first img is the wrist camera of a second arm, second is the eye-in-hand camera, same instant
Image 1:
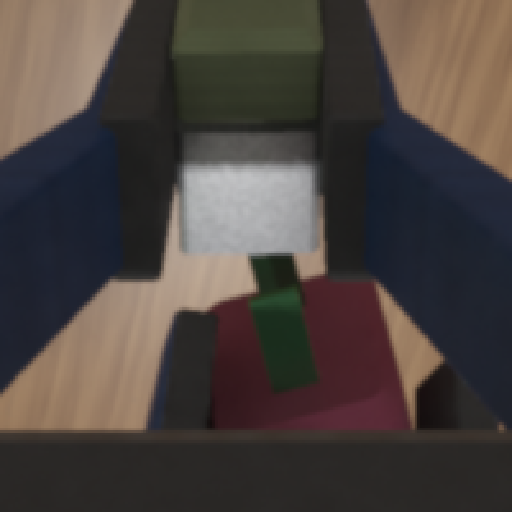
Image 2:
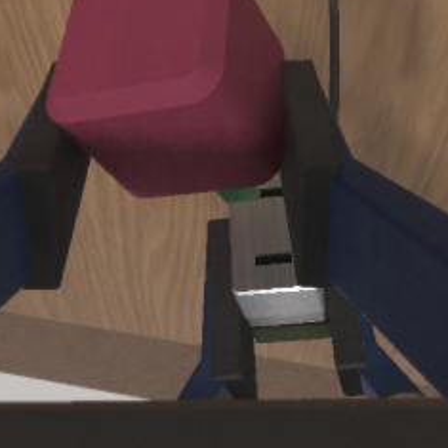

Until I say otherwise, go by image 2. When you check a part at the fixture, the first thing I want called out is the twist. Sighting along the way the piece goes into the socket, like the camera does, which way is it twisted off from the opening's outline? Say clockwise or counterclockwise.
clockwise
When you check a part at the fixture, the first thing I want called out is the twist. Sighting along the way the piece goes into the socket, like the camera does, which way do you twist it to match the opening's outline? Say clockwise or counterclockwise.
counterclockwise
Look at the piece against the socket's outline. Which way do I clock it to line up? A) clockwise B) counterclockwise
B
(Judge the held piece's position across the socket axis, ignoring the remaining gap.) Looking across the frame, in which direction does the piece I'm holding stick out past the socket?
To the left.
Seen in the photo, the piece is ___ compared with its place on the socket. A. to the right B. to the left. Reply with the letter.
B
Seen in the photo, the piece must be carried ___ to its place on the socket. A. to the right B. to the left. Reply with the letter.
A
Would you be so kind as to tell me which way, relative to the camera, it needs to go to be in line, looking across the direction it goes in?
Toward the camera
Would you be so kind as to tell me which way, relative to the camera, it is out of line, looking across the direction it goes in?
Away from the camera
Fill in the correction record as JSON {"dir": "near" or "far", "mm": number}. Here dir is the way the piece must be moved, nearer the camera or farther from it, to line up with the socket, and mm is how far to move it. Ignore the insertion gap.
{"dir": "near", "mm": 4.7}
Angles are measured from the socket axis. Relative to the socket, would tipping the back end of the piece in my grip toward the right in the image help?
Yes
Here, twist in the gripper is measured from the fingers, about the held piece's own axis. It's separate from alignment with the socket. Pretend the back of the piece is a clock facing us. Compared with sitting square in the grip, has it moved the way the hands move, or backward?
It has moved the way the hands move, 5.6°.
